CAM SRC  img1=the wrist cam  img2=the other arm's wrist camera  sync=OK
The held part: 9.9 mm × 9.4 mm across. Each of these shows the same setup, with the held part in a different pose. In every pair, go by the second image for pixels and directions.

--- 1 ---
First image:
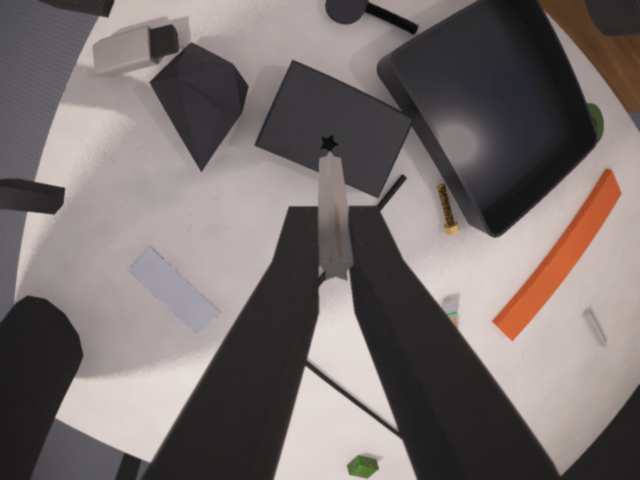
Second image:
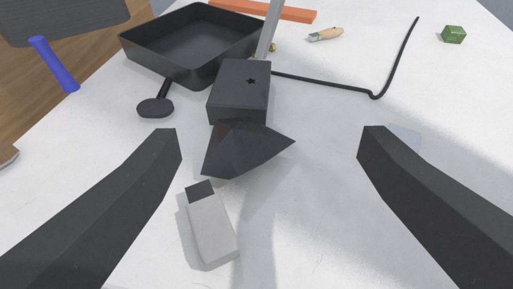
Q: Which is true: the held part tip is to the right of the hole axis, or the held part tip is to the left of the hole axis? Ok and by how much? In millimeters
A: Right, 7.8 mm
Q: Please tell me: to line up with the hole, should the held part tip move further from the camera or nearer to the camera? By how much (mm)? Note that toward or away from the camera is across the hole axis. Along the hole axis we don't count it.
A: Further, 0.8 mm
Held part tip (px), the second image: (259, 57)
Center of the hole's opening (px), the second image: (251, 81)
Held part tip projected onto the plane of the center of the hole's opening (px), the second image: (259, 81)
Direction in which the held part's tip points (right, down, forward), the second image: [-0.26, 0.58, 0.77]
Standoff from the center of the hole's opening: 23.9 mm

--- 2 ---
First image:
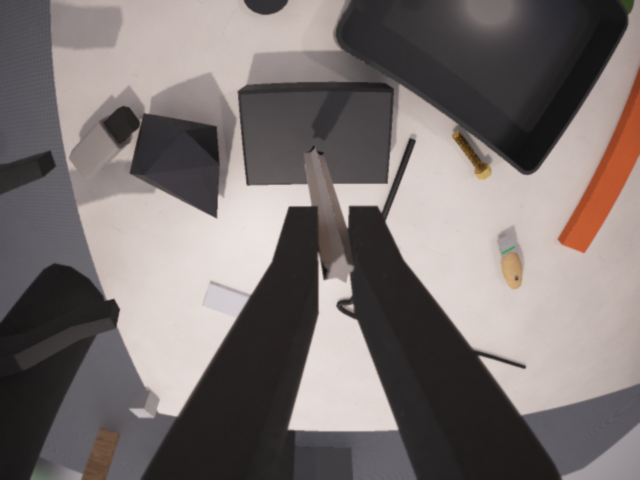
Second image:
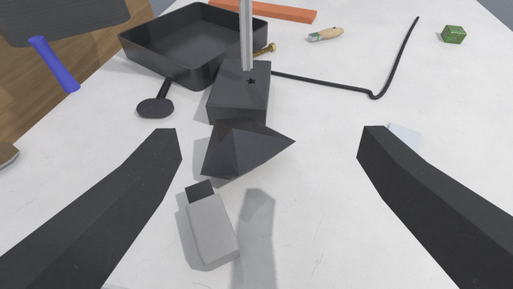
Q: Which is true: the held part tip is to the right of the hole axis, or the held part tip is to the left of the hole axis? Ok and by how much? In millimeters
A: Left, 3.3 mm
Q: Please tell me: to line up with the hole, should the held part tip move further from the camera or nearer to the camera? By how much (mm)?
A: Nearer, 0.2 mm
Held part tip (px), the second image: (247, 69)
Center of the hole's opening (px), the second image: (251, 81)
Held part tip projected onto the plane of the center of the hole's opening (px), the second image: (247, 81)
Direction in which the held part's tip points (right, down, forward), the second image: [0.00, 0.71, 0.71]
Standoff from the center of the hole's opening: 12.3 mm

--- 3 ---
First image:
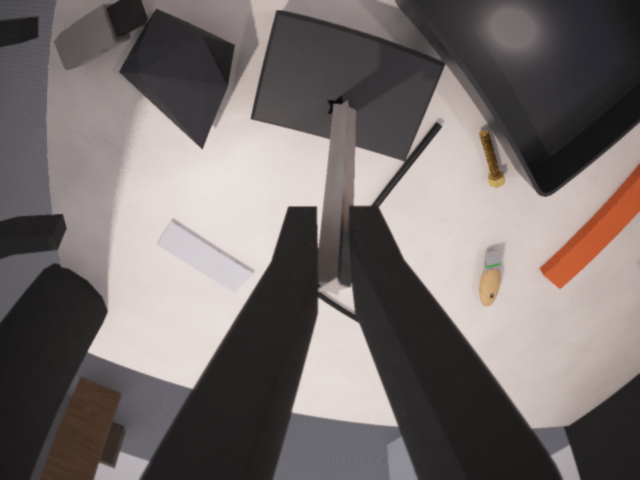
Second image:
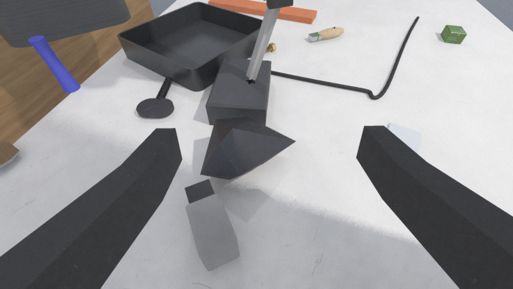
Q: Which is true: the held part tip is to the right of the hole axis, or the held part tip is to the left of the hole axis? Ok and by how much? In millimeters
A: Right, 0.2 mm
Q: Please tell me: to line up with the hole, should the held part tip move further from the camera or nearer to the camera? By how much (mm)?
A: Nearer, 2.6 mm
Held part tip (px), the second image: (251, 77)
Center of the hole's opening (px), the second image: (251, 81)
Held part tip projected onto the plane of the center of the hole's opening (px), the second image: (251, 79)
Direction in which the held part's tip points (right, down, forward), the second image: [-0.29, 0.60, 0.75]
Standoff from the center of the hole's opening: 2.1 mm

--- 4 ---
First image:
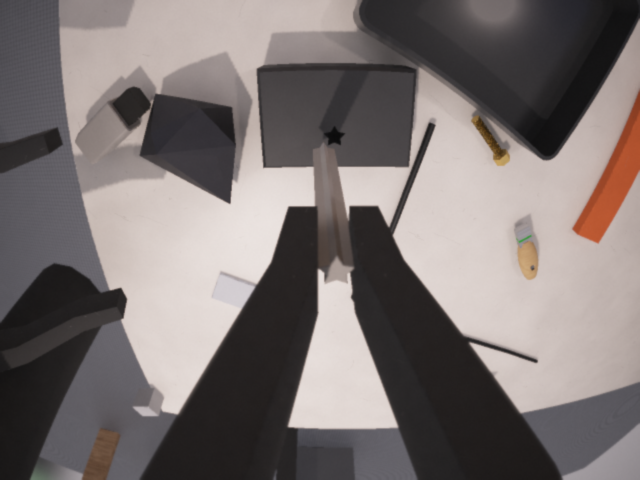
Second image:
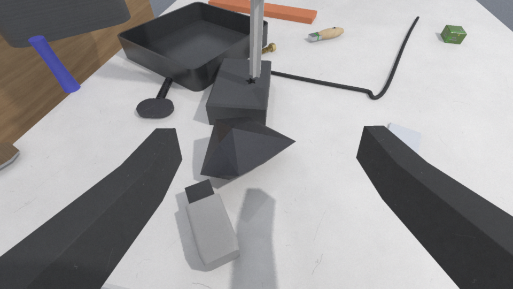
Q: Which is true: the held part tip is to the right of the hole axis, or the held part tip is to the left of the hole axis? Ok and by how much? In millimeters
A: Right, 3.8 mm
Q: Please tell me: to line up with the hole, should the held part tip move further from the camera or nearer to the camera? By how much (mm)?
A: Further, 6.0 mm
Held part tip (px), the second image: (255, 75)
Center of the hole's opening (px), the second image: (251, 81)
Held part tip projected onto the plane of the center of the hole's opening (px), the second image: (255, 85)
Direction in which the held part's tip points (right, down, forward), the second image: [-0.03, 0.66, 0.75]
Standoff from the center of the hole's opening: 10.0 mm
